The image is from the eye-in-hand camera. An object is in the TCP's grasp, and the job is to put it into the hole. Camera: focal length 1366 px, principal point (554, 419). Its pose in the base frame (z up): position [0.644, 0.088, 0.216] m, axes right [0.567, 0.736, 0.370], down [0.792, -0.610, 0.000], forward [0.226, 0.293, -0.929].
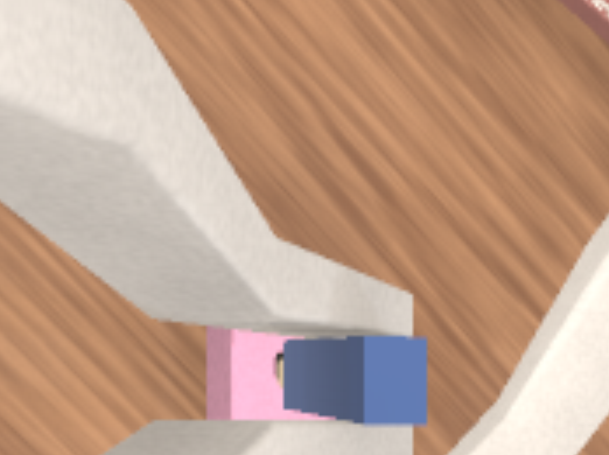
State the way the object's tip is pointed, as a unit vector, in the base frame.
[-0.03, 0.03, -1.00]
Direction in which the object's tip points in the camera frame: [-0.37, -0.04, 0.93]
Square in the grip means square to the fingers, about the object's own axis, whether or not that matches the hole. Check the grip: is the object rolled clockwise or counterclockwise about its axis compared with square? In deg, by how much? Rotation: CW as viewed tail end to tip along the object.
Can't tell exactly from this view: probably between 13° clockwise and 18° counterclockwise. I'd look again from closer, or from another side.
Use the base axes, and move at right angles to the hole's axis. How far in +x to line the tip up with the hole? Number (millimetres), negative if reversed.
1
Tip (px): (288, 373)
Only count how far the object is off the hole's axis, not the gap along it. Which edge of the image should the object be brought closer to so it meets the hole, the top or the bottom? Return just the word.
top
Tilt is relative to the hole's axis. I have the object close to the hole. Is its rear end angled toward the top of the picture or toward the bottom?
Bottom
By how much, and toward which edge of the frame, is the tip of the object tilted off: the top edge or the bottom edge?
2° toward the top edge
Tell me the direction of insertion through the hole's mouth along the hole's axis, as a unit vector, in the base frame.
[0.00, 0.00, -1.00]
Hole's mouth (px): (285, 366)
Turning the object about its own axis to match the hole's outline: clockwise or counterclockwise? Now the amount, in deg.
Unclear from this view: probably between 18° clockwise and 13° counterclockwise. A closer look or another angle would help.
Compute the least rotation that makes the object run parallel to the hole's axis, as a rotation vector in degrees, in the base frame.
[-2, -2, 0]
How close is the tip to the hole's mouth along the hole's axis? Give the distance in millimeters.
Hard to tell from nearly end-on: probably 19 to 39 mm. A side view would help.
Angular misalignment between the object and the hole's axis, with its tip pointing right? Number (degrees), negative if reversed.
0
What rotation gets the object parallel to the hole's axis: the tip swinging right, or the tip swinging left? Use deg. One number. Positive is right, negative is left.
0
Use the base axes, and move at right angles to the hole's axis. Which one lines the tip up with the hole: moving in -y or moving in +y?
+y
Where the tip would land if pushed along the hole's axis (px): (252, 379)
